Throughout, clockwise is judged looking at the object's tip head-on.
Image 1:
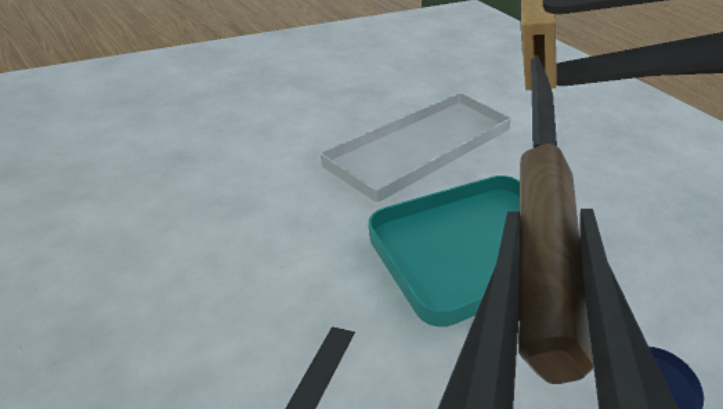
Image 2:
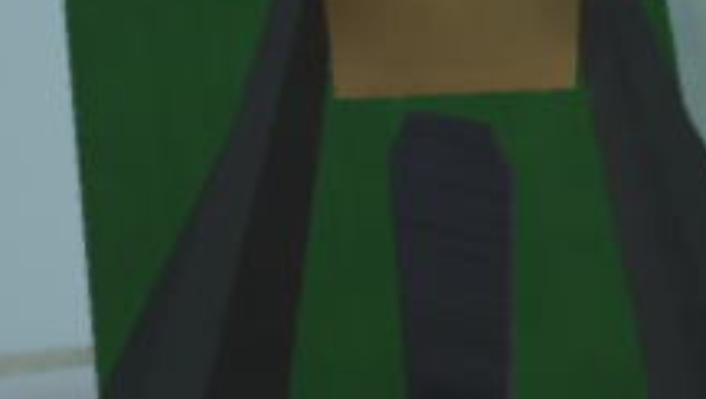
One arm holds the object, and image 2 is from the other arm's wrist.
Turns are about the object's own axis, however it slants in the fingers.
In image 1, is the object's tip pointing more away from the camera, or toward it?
away
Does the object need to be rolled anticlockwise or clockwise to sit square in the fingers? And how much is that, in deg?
anticlockwise, 21°
